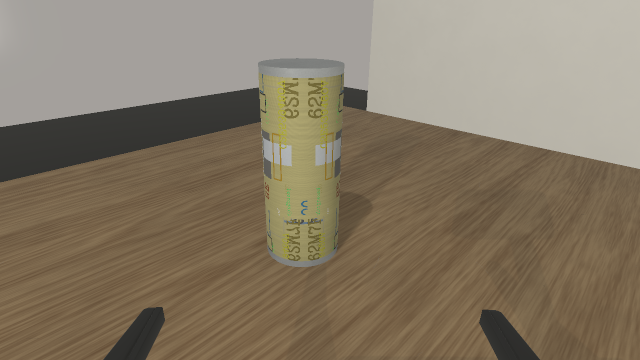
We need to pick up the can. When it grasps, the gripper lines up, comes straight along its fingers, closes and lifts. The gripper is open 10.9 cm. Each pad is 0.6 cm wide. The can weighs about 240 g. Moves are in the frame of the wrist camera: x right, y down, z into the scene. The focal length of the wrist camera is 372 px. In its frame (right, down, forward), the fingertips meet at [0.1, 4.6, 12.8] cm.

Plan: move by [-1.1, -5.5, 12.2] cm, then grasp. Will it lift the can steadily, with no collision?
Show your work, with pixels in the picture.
Open fingertips: [224, 166] and [386, 168]
Their height above the table: 6.7 cm
Way in: clear.
The fingers overlap it by 1.9 cm from their tips.
Width at the pads: 4.9 cm
Once gripped, the pads press on it about 15° from head-on.
Weight: about 240 g
Center of mass: [302, 163]
The pads can hold that.
Answer: Yes

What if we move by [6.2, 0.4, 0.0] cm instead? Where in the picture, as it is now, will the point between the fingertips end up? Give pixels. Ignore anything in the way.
[503, 326]

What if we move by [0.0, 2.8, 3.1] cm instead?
[322, 352]

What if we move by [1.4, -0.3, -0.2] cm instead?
[362, 309]
